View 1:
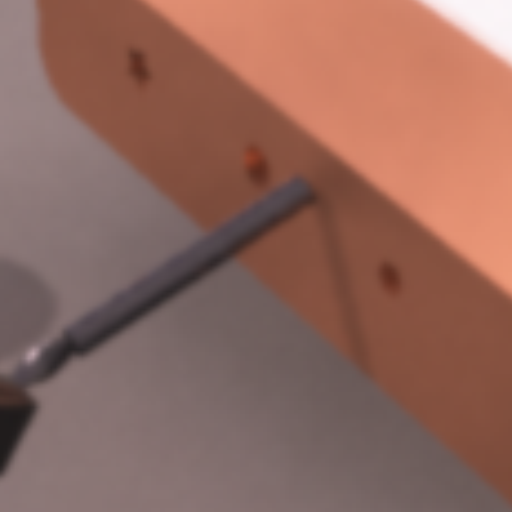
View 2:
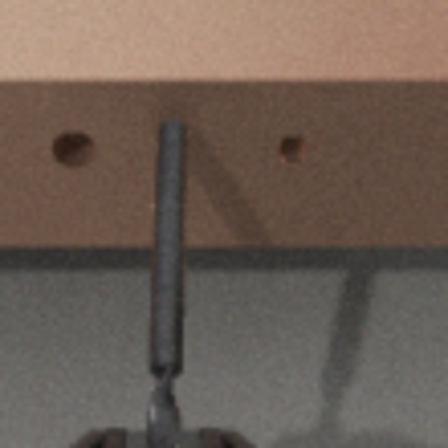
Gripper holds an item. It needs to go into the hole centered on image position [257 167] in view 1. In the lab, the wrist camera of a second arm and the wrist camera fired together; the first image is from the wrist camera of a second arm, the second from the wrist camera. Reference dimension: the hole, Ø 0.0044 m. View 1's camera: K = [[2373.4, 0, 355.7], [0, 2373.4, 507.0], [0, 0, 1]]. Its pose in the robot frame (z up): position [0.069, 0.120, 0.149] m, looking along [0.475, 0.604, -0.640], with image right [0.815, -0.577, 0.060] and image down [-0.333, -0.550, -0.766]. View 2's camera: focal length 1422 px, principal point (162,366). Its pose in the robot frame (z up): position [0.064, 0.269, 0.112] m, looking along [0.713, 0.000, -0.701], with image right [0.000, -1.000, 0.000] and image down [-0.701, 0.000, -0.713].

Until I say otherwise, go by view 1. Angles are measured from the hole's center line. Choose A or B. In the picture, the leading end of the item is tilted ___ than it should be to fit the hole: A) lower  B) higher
B
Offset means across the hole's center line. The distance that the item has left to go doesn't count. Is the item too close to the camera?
Yes.
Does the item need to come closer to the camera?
No.
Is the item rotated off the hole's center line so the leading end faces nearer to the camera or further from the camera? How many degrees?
nearer, 14 degrees
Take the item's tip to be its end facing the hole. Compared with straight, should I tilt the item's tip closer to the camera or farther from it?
Farther from the camera.
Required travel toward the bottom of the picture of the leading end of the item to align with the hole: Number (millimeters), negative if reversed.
-3.1
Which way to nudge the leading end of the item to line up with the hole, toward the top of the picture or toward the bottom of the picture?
up
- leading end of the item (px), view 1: (307,187)
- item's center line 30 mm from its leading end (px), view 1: (32,370)
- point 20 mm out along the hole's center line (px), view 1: (71,226)
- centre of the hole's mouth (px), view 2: (74,150)
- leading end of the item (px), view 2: (172,127)
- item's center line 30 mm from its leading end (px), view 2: (164,415)
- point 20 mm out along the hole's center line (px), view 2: (63,285)
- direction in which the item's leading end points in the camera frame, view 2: [0.03, -0.90, 0.43]
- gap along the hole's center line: 1.0 mm
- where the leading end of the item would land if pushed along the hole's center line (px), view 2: (172,120)
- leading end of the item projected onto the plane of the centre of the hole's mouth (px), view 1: (316,184)
